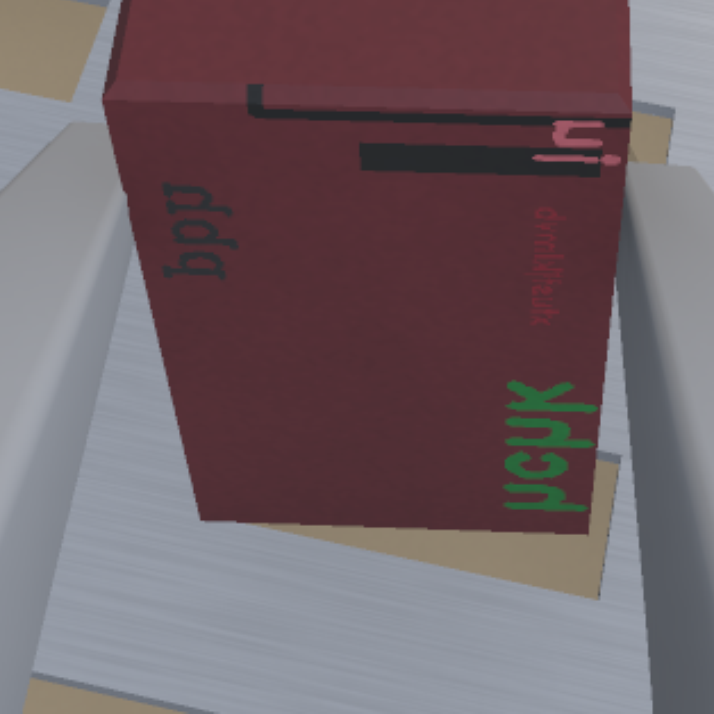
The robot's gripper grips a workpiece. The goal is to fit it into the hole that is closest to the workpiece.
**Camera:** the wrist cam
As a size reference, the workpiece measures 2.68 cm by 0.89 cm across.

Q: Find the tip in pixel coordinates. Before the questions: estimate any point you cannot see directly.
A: (397, 474)
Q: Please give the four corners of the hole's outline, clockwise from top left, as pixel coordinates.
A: (249, 376), (621, 455), (598, 600), (208, 515)
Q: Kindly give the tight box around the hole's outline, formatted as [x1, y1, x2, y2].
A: [208, 376, 621, 600]
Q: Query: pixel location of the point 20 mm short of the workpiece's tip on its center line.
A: (388, 323)
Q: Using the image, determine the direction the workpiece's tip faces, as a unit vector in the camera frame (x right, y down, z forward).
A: [0.02, 0.65, 0.76]
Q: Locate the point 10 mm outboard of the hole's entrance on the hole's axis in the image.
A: (424, 429)
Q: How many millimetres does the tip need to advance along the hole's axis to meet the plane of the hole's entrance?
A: 10 mm
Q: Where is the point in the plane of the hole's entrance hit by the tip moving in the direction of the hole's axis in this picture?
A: (392, 527)
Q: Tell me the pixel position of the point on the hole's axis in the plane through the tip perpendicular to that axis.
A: (424, 430)
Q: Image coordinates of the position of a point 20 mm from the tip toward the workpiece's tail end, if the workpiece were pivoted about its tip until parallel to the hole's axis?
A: (409, 344)
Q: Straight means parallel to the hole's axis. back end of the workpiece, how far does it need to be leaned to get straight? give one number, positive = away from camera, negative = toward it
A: -4°
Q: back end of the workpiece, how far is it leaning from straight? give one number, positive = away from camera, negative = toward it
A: +4°
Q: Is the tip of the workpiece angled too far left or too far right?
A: Too far right
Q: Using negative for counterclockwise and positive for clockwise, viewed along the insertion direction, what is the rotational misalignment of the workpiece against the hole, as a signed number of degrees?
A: -9°
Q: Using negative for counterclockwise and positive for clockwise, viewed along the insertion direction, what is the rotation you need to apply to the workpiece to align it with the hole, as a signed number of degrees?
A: +9°
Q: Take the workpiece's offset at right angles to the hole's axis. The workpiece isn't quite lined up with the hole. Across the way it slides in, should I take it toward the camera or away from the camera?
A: away
